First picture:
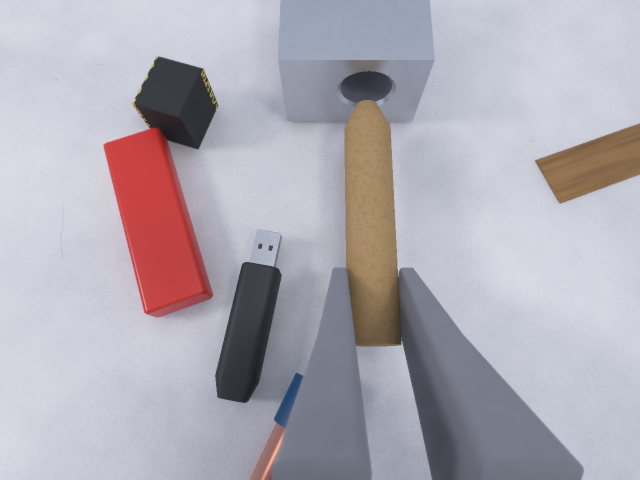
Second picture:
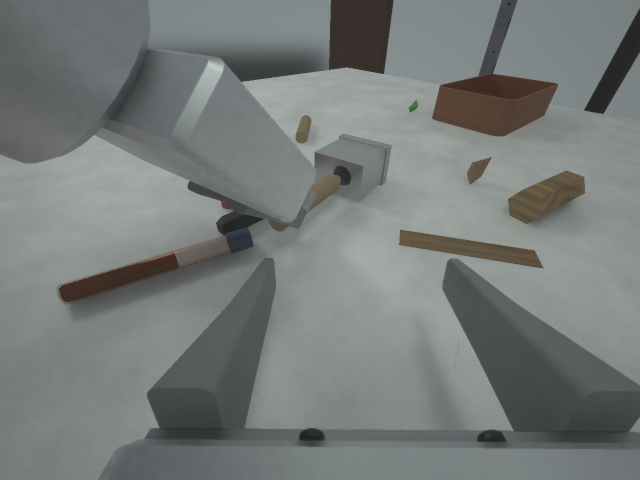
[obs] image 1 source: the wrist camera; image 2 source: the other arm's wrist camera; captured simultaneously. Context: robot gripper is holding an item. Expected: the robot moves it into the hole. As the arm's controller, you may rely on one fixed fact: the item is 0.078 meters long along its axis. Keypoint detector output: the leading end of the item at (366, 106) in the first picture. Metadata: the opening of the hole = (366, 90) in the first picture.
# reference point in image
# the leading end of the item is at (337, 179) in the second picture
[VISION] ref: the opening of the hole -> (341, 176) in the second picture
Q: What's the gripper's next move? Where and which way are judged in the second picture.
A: It's lined up and straight, so push it straight in.
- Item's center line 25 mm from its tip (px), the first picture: (368, 174)
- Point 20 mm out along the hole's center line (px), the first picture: (367, 143)
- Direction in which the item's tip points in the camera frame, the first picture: [0.00, -0.96, 0.29]
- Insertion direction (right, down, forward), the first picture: [0.01, -0.96, 0.29]
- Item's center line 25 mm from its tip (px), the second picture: (320, 190)
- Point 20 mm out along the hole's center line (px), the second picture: (328, 185)
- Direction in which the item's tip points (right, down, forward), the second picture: [0.56, -0.50, 0.66]
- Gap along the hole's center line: 6.0 mm
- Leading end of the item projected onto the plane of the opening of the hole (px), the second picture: (341, 176)
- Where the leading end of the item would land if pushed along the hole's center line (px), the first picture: (366, 90)
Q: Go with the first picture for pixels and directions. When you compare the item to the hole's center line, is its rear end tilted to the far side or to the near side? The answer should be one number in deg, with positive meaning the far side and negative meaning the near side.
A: 0
